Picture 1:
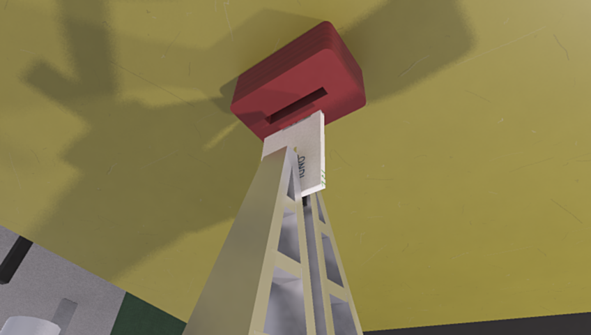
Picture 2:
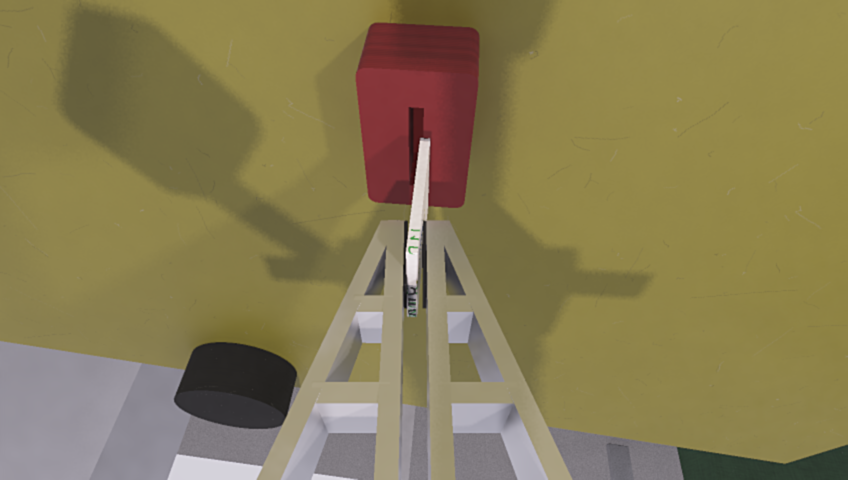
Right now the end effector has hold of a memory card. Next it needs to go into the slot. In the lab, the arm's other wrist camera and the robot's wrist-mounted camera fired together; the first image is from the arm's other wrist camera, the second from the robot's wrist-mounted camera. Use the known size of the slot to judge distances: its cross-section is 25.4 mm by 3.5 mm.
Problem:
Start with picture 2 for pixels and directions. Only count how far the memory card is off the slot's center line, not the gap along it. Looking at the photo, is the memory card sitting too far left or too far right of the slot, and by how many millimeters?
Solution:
Too far right, 2.9 mm

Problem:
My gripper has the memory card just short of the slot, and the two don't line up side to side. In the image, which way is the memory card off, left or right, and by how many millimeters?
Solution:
Right, 2.9 mm

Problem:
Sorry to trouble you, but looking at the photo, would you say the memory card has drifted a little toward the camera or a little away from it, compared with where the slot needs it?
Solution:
away

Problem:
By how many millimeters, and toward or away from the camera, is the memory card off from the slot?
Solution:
2.0 mm away from the camera.

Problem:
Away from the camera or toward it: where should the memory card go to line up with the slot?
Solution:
Toward it
